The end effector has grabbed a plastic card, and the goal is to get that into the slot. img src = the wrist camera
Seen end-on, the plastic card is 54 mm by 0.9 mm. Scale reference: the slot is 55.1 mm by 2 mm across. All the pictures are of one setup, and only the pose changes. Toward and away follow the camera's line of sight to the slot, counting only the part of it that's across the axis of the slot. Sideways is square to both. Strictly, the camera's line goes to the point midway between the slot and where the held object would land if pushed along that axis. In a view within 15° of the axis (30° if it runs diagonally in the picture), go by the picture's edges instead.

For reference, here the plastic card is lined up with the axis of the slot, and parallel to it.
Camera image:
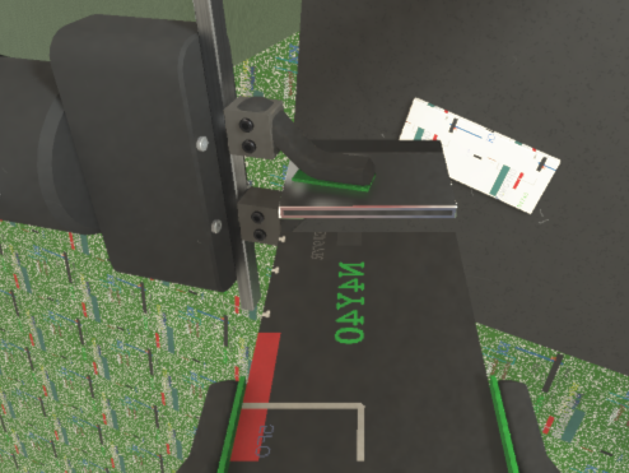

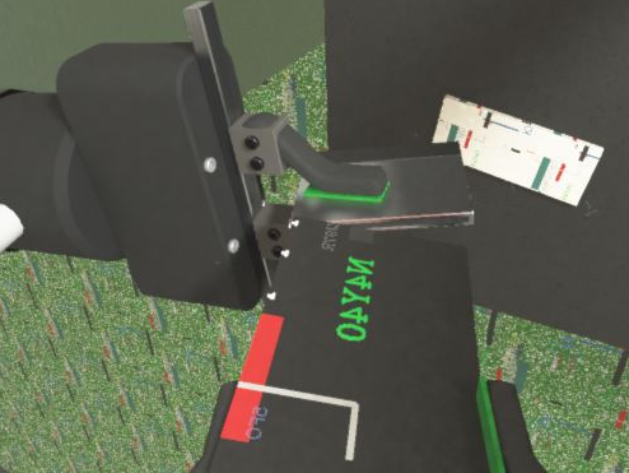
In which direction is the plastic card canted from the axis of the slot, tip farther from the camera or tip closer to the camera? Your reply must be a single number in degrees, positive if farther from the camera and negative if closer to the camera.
0
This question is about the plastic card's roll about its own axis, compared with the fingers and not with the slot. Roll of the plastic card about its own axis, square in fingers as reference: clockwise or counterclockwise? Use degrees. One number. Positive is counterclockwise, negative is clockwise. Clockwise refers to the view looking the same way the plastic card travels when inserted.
-9
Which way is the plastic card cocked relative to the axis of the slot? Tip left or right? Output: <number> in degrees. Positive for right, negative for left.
+2
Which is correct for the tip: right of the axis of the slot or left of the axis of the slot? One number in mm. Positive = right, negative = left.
0
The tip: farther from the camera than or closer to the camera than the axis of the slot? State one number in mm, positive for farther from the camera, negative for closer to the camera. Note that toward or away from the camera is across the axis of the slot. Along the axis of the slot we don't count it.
0
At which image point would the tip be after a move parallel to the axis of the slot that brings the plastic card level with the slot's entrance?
[380, 225]
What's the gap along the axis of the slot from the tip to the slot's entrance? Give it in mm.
3 mm

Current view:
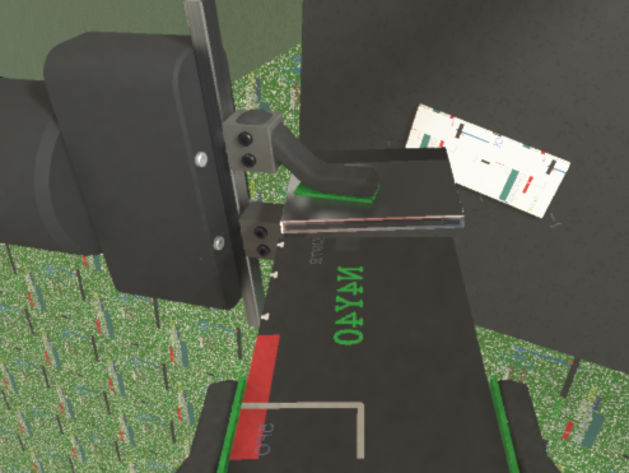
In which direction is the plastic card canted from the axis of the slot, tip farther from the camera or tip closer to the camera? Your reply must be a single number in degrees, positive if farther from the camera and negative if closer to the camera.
+1
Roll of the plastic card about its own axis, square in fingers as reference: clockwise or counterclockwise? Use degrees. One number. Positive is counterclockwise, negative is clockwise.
0
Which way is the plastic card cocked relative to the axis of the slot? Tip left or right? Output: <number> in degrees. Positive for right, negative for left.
0
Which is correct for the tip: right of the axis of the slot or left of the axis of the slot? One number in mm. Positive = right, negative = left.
-2
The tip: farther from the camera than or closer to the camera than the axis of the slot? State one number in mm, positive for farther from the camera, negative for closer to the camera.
+2
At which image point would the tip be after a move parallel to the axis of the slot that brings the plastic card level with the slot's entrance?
[365, 230]
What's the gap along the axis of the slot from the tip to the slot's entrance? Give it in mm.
4 mm

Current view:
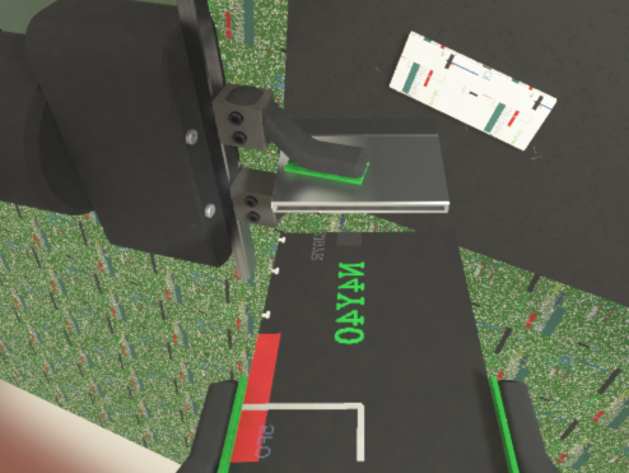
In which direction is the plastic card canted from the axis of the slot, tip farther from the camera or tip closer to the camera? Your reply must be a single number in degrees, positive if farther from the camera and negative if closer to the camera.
+10
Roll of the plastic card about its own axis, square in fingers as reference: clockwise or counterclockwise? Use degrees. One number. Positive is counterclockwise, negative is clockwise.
+1
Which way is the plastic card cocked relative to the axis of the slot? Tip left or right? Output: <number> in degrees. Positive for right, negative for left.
0
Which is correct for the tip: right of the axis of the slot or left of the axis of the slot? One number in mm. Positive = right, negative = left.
+2
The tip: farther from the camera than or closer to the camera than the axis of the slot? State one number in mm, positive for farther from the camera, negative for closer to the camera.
-1
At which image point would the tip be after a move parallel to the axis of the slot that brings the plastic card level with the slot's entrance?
[367, 205]
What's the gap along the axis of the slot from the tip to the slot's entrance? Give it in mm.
12 mm

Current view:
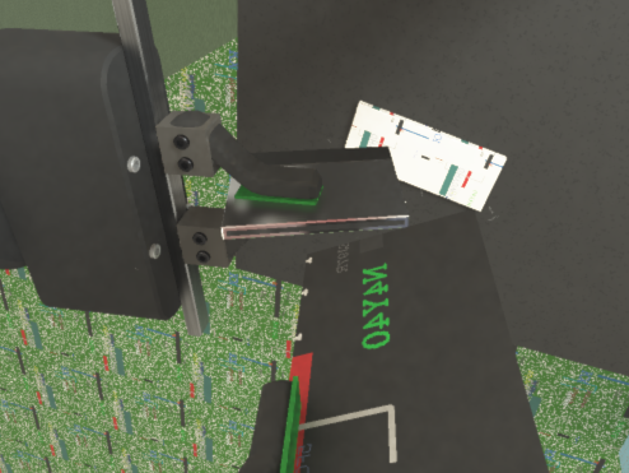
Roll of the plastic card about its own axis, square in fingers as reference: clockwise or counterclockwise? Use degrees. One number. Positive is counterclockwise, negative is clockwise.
+19
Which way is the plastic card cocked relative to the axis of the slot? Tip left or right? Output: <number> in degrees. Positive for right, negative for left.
+6
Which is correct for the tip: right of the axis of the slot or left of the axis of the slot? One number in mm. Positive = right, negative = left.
+22
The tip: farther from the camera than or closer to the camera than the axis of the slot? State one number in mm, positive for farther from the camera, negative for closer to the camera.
+3
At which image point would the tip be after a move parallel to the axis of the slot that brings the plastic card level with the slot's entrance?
[387, 226]
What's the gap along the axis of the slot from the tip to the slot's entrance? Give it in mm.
3 mm

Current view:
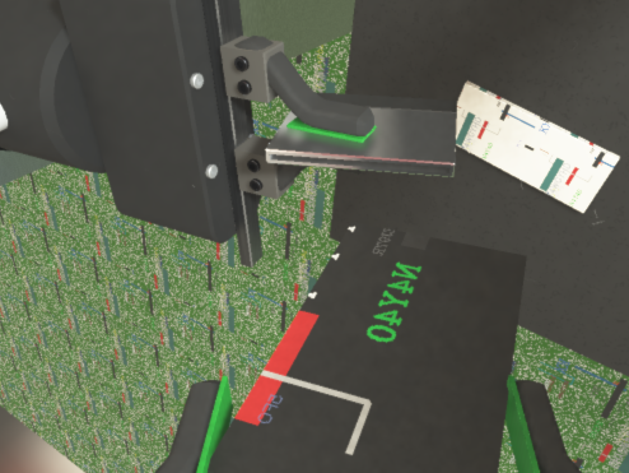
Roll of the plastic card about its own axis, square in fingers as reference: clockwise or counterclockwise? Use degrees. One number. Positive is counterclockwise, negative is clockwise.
0
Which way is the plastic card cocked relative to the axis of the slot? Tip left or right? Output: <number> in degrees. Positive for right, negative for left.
+9
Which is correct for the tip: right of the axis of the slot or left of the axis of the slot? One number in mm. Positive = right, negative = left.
+28
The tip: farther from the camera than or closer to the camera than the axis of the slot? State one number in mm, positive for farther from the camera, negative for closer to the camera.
+17
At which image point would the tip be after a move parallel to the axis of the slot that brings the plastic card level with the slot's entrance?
[436, 226]
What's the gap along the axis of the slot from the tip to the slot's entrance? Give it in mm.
6 mm

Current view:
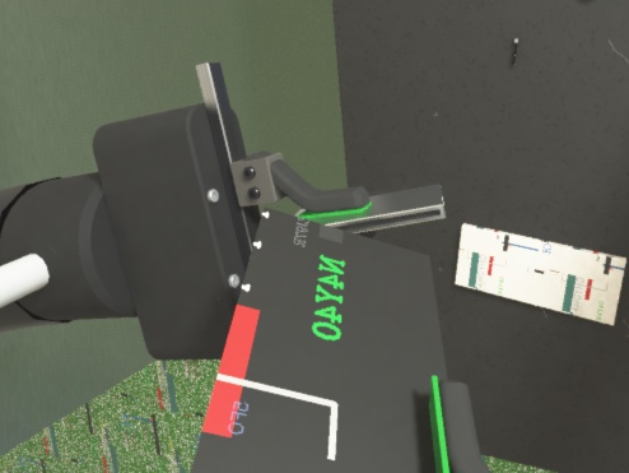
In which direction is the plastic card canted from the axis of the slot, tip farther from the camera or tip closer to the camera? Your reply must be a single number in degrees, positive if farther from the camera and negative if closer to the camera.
-17
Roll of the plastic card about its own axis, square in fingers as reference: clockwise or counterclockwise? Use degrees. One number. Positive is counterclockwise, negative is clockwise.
-20
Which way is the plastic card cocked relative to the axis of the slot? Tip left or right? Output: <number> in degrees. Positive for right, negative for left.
-14
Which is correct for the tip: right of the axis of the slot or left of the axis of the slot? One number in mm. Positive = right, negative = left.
-2
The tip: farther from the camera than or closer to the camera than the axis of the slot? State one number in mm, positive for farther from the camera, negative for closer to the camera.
-2
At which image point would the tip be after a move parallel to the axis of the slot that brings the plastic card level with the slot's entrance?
[355, 218]
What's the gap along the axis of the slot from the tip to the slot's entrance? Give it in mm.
18 mm

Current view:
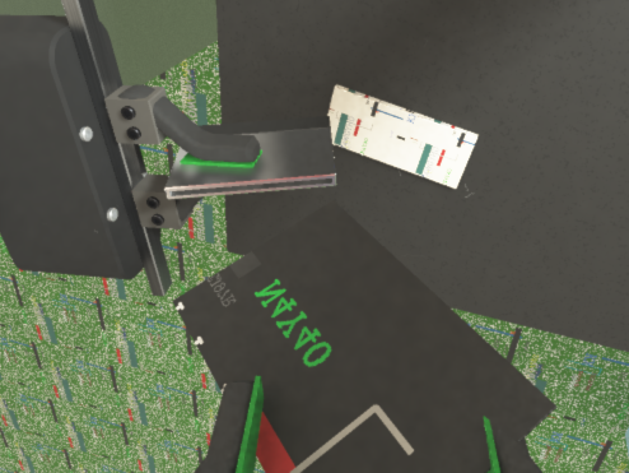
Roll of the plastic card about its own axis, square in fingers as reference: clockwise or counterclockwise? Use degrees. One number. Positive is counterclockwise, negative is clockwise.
+13
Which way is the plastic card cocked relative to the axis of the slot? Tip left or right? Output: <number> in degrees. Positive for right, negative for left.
-29
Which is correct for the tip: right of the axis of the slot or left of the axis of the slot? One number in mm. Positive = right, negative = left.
+4
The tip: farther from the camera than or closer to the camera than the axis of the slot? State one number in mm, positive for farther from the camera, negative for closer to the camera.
-1
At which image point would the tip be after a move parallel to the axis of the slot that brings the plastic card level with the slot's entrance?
[263, 186]
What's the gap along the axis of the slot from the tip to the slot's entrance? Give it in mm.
34 mm
